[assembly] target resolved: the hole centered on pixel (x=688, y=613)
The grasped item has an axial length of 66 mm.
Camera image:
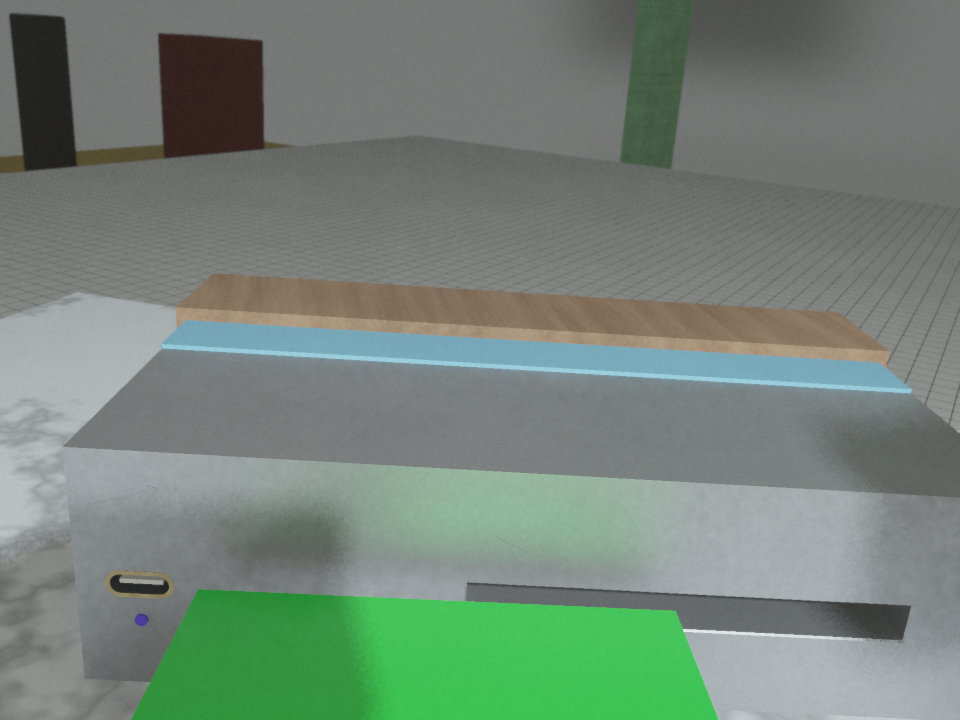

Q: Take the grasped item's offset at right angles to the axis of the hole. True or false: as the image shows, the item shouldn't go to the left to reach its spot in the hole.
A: True
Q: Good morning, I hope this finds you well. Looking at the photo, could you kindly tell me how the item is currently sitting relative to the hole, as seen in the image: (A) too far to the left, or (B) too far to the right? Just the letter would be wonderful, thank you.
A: A
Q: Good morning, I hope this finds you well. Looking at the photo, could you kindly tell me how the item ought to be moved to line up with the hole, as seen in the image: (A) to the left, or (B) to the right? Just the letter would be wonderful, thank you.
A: B
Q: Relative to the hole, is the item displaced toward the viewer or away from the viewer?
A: Toward the viewer
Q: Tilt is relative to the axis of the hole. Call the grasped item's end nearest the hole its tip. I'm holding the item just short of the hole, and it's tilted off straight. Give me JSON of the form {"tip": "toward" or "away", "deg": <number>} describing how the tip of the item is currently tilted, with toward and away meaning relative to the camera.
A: {"tip": "away", "deg": 2}
